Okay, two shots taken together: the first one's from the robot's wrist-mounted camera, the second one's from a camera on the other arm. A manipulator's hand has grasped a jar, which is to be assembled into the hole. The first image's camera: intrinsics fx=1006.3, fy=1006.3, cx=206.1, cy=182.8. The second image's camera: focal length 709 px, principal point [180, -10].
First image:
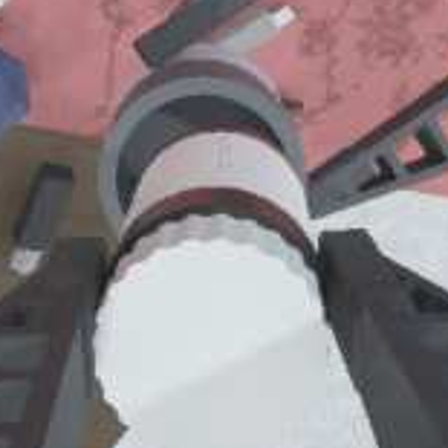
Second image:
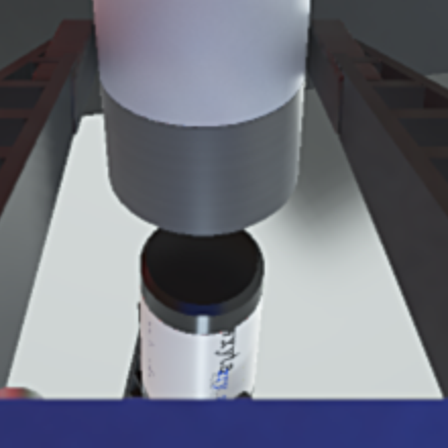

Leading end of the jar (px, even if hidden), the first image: [220, 204]
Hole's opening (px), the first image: [203, 180]
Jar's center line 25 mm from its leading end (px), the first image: [218, 241]
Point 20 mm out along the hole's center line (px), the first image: [204, 203]
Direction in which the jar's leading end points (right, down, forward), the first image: [0.03, -0.26, 0.97]
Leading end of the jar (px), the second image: [202, 256]
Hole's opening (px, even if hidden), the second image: [202, 163]
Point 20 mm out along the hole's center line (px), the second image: [203, 219]
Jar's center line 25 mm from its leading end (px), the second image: [200, 314]
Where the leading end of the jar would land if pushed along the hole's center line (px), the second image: [201, 174]
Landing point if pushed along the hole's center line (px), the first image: [216, 170]

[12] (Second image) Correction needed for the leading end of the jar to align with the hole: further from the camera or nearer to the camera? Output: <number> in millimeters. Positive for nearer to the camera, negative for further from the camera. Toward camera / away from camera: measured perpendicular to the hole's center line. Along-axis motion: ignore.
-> -4.1

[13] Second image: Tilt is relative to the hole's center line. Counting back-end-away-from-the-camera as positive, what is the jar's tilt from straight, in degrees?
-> 2 degrees

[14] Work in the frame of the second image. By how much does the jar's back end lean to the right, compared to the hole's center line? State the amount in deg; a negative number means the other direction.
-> -2

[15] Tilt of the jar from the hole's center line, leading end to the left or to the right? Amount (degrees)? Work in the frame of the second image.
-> 2° right

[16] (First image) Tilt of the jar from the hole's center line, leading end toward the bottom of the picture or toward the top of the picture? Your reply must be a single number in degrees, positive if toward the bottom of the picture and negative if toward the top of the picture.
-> 0
